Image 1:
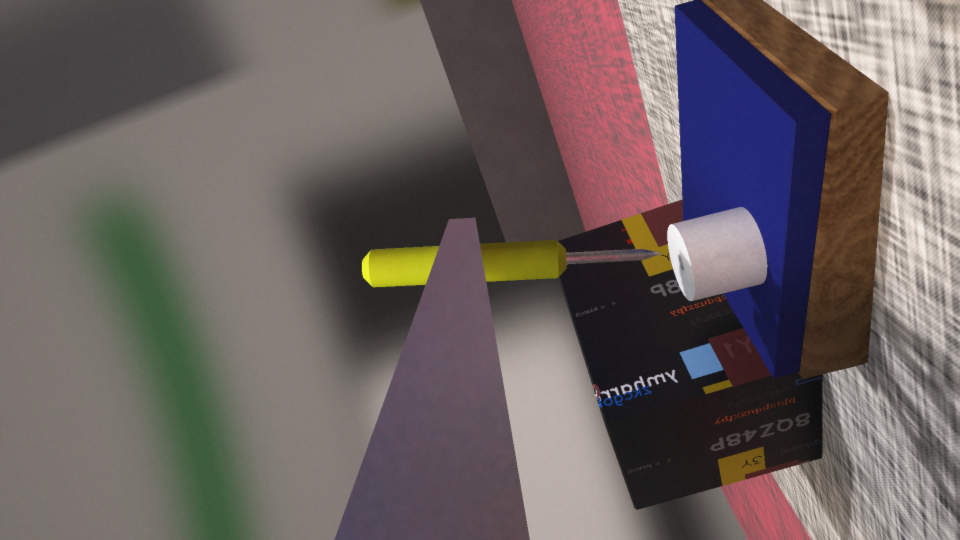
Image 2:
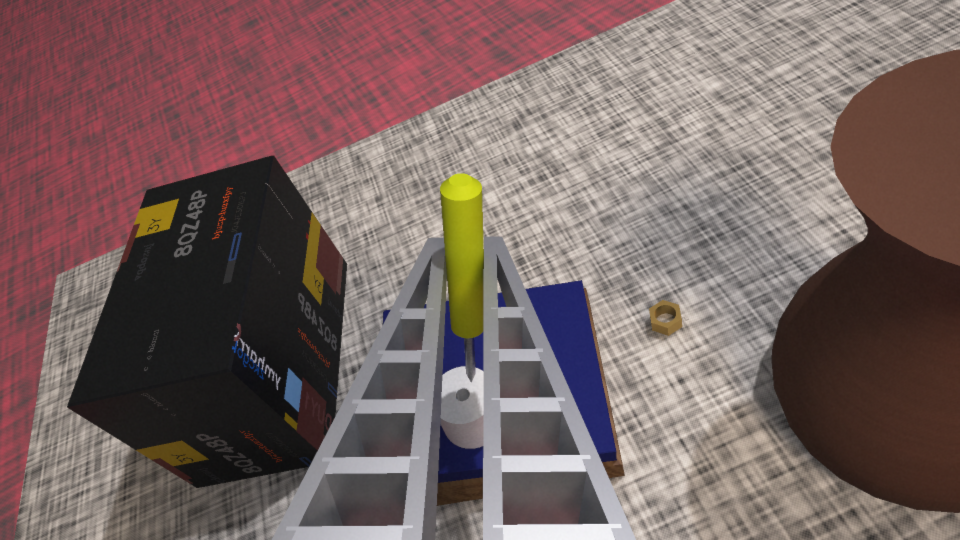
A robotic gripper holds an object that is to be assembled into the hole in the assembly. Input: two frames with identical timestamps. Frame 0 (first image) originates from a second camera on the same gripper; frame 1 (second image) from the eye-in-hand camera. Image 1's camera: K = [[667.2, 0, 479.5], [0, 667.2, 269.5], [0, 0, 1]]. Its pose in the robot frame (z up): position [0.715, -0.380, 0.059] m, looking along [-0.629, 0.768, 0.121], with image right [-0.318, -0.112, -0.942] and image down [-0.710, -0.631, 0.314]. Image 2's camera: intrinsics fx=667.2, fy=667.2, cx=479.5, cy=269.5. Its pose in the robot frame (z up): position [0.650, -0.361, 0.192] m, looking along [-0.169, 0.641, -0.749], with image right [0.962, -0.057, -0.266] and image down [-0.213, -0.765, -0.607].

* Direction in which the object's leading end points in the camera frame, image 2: [0.02, 0.73, 0.68]
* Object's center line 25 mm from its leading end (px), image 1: [547, 259]
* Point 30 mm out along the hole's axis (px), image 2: [438, 334]
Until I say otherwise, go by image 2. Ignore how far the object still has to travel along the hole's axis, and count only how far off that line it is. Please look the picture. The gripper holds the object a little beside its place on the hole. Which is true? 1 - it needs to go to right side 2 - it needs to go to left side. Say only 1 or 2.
2
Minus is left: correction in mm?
-3.5 mm
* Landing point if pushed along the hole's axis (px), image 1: [678, 248]
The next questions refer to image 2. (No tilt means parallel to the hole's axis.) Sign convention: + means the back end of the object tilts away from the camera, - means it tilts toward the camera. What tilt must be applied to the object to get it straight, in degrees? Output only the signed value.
-4
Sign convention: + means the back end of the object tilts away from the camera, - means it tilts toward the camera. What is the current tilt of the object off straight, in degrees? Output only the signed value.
+4
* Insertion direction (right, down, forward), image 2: [0.17, 0.62, 0.76]
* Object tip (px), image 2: [471, 381]
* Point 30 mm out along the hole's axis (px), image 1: [551, 295]
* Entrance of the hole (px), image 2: [462, 394]
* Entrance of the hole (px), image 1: [680, 262]
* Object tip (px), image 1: [659, 253]
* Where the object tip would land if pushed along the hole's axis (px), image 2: [474, 389]
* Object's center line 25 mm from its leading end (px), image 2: [468, 319]
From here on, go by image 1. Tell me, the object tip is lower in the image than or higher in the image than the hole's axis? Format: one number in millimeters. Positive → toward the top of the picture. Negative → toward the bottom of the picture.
3.1
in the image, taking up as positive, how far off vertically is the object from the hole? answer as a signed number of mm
+3.1 mm
